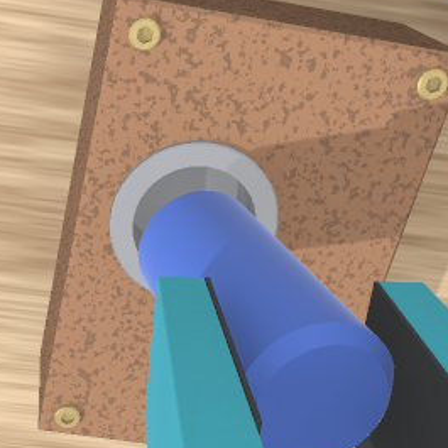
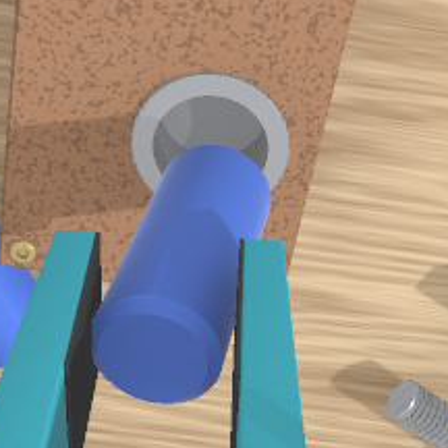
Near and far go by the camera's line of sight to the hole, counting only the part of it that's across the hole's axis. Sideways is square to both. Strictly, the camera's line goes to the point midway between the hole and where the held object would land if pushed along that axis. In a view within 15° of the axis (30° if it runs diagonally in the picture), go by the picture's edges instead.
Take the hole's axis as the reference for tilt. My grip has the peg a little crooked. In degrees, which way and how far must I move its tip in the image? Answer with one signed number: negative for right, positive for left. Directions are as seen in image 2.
9°
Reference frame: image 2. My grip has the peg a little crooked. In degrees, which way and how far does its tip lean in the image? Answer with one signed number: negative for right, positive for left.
-9°
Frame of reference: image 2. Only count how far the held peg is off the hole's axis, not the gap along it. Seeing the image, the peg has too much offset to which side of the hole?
The right
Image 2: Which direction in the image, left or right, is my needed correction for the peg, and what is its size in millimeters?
Left, 2.1 mm
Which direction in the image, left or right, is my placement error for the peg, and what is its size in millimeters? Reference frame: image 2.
Right, 2.1 mm
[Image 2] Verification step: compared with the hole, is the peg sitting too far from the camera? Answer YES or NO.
YES
